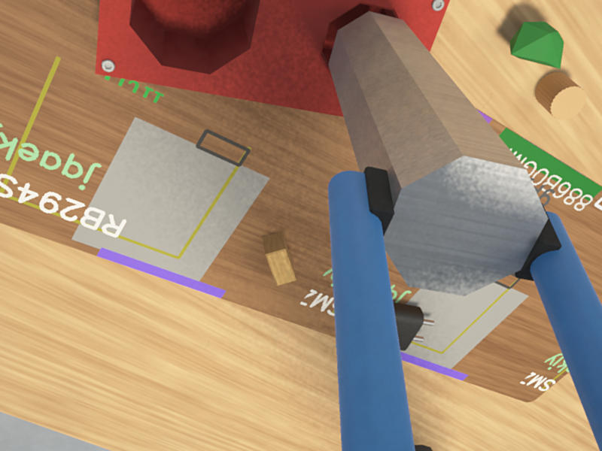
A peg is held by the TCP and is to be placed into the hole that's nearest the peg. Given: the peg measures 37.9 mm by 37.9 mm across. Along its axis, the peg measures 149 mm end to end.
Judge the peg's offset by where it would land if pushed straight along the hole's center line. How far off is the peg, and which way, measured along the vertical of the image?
1 mm toward the top
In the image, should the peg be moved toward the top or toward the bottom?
Bottom
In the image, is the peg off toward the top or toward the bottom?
Top
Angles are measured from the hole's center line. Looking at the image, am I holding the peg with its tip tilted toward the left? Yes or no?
No
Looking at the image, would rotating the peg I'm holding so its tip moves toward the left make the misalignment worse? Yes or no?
No
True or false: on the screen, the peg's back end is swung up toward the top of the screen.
True
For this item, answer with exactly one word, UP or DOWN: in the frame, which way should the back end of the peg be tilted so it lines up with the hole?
DOWN
